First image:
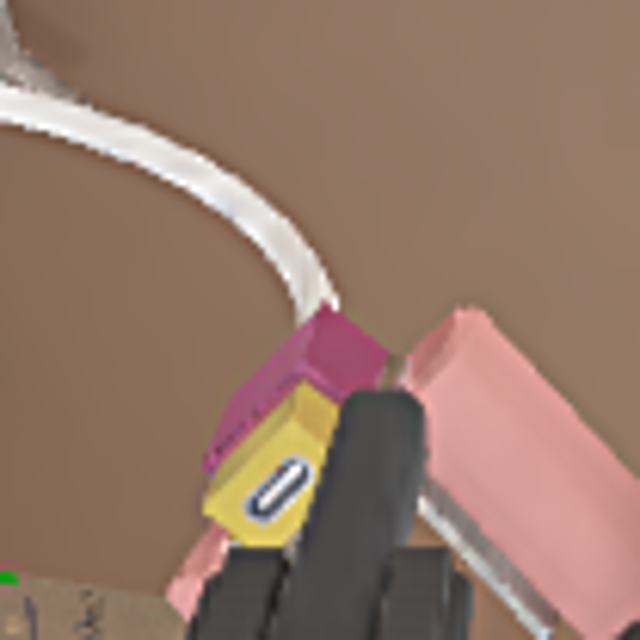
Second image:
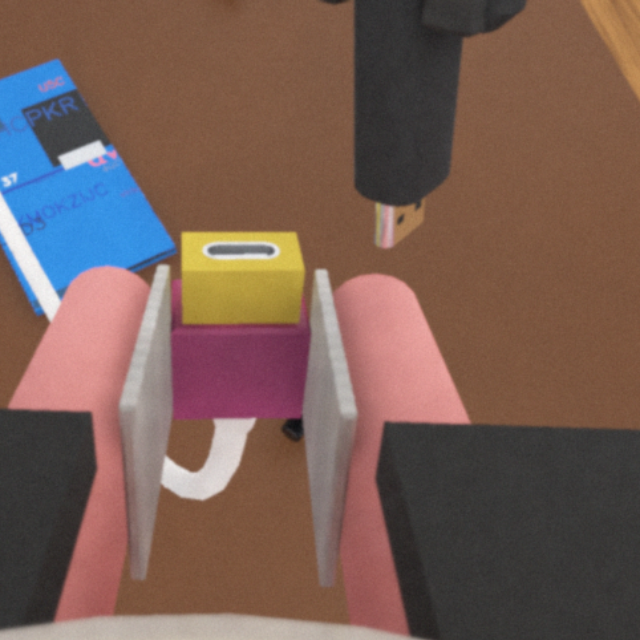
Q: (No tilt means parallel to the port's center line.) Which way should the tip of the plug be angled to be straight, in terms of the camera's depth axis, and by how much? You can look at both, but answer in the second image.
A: Toward the camera, 5°

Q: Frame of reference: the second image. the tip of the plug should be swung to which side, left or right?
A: left

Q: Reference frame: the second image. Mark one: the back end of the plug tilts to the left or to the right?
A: left

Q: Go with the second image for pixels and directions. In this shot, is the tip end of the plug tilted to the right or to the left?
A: It's tilted to the right.

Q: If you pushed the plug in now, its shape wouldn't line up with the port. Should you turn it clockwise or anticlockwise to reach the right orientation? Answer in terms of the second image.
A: Turn it clockwise.

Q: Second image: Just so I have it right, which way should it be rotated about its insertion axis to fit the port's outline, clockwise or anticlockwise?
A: Clockwise

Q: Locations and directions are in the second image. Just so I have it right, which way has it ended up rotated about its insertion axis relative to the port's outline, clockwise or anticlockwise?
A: Anticlockwise

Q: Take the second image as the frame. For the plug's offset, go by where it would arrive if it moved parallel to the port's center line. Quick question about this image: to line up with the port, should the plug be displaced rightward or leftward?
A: It should be displaced leftward.

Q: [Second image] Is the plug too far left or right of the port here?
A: right

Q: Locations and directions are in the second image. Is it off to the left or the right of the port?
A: right

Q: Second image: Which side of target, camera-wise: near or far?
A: Far.

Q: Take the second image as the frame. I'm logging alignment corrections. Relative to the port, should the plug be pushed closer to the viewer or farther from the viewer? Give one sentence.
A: It should be pushed closer to the viewer.

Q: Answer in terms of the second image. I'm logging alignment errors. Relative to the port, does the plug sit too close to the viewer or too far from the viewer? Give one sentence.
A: It sits too far from the viewer.
